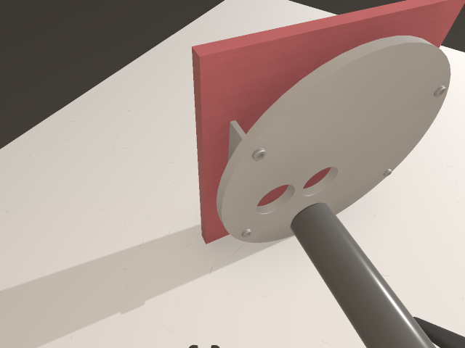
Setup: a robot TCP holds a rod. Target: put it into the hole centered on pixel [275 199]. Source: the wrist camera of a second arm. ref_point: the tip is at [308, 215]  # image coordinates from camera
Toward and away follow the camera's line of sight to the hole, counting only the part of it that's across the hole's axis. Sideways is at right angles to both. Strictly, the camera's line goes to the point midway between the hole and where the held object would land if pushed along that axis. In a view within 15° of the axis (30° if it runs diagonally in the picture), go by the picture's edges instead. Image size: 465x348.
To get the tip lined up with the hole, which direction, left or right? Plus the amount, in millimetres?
9.7 mm left

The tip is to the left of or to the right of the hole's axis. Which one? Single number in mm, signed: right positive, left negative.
9.7

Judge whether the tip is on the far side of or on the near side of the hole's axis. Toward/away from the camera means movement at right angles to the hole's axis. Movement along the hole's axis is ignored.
near side

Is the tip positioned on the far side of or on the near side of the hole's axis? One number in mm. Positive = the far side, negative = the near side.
-10.2

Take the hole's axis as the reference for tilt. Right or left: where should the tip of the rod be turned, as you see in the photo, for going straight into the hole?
left
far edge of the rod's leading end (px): [311, 221]
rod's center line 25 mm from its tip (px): [335, 255]
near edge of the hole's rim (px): [269, 191]
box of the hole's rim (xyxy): [256, 184, 294, 214]
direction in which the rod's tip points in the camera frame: [-0.41, -0.71, 0.58]
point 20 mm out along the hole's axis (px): [294, 226]
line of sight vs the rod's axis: 68.1°
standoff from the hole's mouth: 22.9 mm
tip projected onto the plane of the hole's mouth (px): [285, 184]
